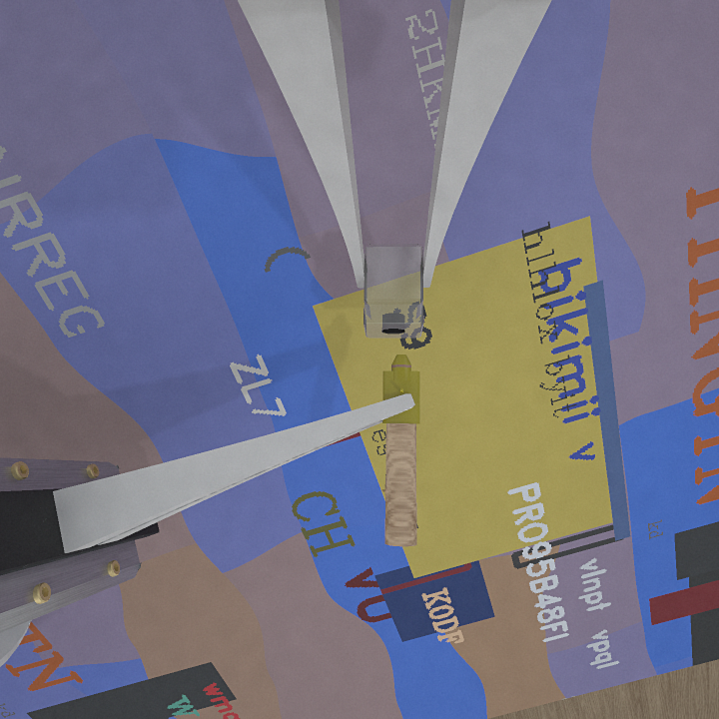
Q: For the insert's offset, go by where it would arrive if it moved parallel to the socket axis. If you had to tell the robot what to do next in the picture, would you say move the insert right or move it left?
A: I'd say move it left.
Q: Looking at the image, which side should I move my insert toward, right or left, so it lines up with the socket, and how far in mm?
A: Left, 2.5 mm
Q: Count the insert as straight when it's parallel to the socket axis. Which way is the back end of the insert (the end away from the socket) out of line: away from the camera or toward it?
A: Away from the camera
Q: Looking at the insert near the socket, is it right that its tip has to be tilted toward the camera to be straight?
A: No
